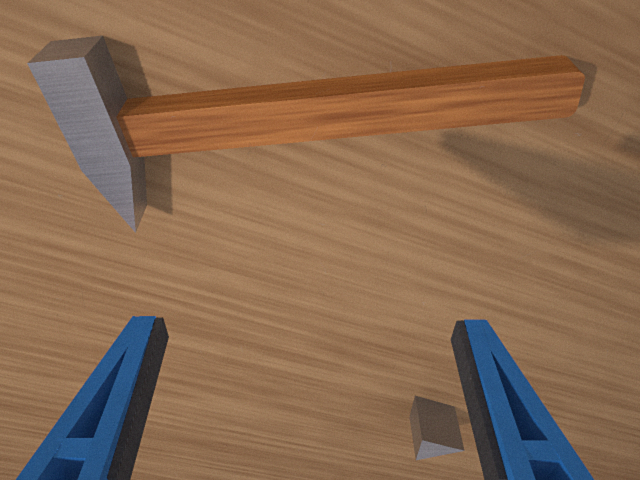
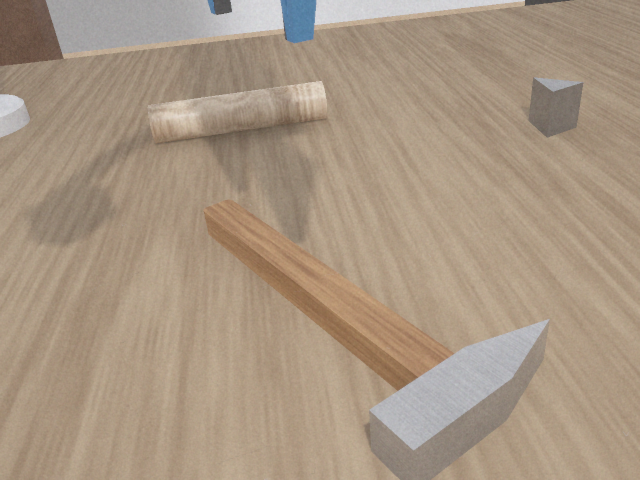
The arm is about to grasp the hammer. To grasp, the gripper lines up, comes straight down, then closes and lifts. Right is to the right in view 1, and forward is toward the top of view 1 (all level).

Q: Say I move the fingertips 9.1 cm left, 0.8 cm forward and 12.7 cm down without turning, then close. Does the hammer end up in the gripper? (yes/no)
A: yes

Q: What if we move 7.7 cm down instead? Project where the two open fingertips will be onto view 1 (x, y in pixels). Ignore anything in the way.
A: (219, 137) and (405, 140)
